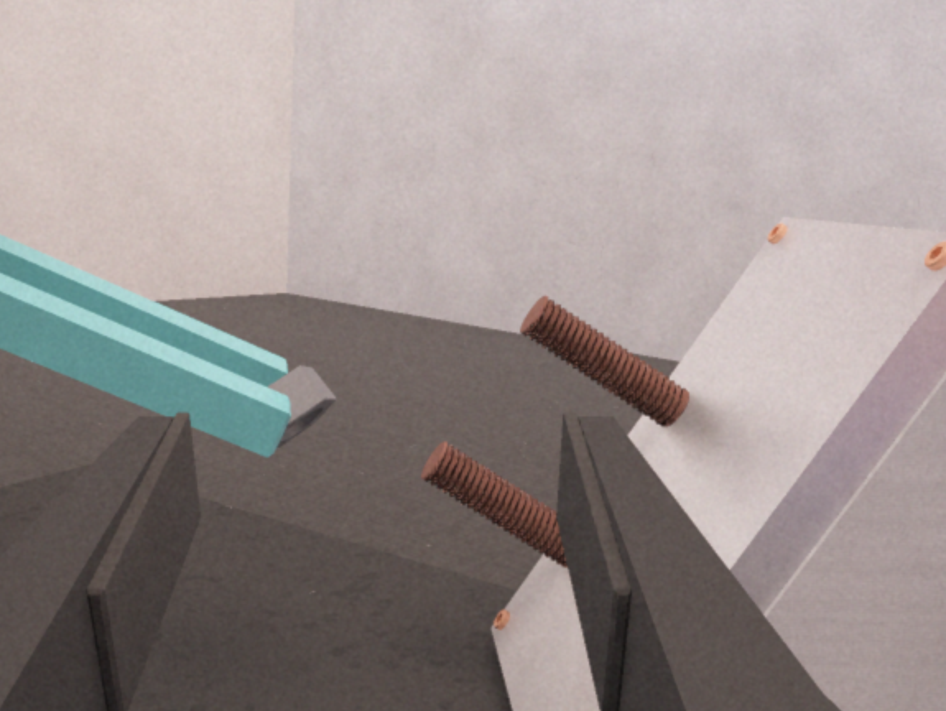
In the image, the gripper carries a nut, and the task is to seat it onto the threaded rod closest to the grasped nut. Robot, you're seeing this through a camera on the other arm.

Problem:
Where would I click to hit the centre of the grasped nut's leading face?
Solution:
[301, 424]
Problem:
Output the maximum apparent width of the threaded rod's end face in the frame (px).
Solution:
44 px
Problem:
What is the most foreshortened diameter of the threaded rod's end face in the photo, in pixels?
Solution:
9 px
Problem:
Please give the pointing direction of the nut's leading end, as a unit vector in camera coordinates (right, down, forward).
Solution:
[0.62, 0.77, -0.14]
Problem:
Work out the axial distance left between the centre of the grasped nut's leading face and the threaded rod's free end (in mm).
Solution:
34.4 mm
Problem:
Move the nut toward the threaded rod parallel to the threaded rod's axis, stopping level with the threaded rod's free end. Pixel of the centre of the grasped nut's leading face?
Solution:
[419, 497]
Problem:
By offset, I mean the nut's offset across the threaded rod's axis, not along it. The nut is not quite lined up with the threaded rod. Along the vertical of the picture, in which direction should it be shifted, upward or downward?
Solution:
Upward
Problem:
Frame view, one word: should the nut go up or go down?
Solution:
up
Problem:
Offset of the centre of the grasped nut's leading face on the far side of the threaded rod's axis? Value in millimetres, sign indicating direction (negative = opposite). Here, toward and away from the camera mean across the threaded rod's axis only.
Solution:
-10.7
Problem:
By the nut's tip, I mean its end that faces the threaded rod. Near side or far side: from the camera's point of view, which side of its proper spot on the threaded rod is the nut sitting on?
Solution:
Near side
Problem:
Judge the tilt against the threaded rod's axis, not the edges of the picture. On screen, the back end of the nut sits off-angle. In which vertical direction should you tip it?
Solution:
Down
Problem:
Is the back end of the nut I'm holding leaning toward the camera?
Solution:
No.
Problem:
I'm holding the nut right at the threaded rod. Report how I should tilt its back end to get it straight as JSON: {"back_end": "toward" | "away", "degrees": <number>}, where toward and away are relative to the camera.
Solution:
{"back_end": "toward", "degrees": 15}
